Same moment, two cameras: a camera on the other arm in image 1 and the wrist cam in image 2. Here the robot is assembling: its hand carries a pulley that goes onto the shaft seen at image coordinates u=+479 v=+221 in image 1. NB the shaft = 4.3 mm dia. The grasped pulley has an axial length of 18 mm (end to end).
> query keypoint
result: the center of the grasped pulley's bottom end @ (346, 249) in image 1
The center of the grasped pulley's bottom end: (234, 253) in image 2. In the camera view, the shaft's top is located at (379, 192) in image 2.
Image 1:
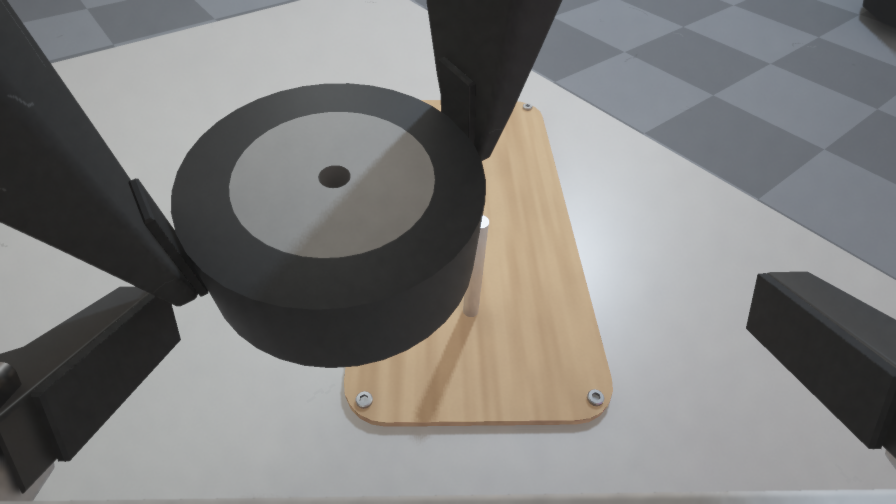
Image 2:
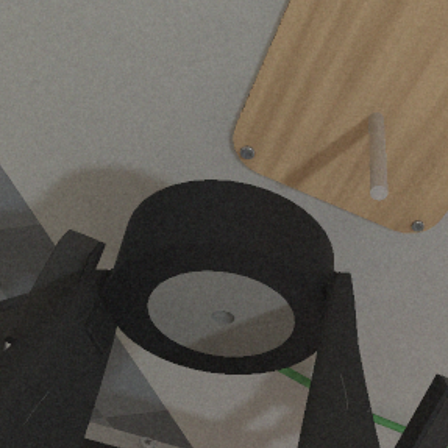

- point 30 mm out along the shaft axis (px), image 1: (491, 104)
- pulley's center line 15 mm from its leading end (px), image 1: (336, 191)
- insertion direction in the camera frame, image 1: [-0.03, 0.68, 0.74]
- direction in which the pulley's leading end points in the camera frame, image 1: [-0.06, 0.59, 0.80]
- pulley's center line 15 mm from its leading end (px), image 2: (225, 305)
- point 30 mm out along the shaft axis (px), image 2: (382, 278)
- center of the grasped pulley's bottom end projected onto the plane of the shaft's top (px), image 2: (241, 215)
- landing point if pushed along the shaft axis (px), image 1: (354, 298)

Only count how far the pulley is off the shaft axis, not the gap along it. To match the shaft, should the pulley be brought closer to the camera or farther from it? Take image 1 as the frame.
Farther

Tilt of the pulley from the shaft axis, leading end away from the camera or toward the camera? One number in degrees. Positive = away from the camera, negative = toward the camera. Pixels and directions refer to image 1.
6

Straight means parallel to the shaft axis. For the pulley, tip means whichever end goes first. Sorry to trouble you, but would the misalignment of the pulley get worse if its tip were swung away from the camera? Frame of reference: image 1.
Yes

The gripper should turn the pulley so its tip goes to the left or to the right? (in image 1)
So the tip goes to the right.

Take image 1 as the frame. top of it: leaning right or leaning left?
right
